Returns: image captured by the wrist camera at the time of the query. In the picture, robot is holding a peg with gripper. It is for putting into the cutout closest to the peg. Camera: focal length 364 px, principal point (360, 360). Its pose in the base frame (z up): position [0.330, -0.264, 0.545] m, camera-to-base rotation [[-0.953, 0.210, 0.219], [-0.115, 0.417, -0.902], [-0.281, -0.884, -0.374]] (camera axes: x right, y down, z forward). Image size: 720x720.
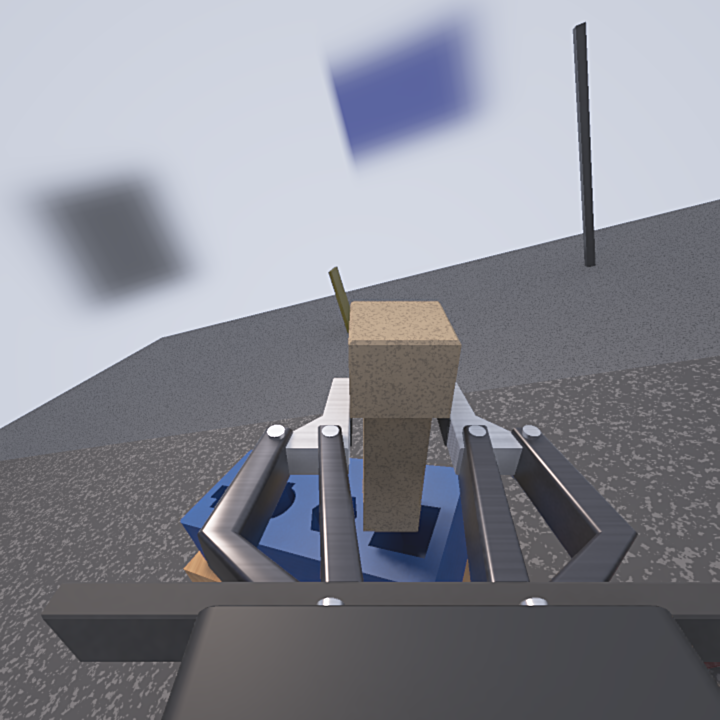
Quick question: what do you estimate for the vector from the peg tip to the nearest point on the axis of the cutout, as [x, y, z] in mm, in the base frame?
[-5.3, 2.9, 0.0]
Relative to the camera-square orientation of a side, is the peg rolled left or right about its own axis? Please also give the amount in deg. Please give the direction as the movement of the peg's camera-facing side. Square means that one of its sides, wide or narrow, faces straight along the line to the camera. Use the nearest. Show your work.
Across its tip, its midline runs from (362, 507) to (414, 507)
Square to the camera, that would run from (363, 505) to (414, 510)
So it's rolled about 7° right
So: 7° right
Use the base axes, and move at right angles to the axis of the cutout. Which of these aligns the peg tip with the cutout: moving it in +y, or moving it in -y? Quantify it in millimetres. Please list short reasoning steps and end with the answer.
Move right ≈ 4.3 mm, along [-0.96, -0.28, 0.00]
Move away from the camera ≈ -4.2 mm, along [0.28, -0.96, 0.00]
y: 4.3 × -0.28 + -4.2 × -0.96 = 2.8 mm
So: 2.8 mm +y
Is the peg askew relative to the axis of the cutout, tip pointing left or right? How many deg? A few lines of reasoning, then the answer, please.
Tip at (388, 507)
50 mm back along its center line: (394, 415)
If it were straight, that would be at (354, 409)
The difference has a component of 34.8 px right
At about 2.74 px/mm, that's 34.8 / 2.74 = 12.7 mm
Its back end leans asin(12.7 / 50) = 15° that way, so its tip points left
So: 15° left
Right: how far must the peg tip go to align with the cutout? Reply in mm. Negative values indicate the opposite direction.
4.3
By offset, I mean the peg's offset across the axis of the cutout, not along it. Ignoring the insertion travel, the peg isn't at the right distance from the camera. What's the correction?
Bring it closer to the camera.
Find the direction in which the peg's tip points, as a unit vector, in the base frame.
[0.29, -0.10, -0.95]
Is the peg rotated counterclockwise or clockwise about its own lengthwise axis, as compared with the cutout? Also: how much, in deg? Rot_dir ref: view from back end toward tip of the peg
25° counterclockwise
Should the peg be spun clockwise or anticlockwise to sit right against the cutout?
clockwise
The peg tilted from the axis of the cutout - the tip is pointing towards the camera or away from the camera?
Away
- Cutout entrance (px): (405, 526)
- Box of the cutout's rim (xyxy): [367, 499, 441, 558]
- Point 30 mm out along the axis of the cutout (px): (387, 471)
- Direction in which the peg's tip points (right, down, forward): [0.00, 0.86, 0.51]
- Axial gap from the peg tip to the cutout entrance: 8.4 mm
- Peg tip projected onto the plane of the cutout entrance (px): (393, 522)
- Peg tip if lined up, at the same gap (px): (400, 511)
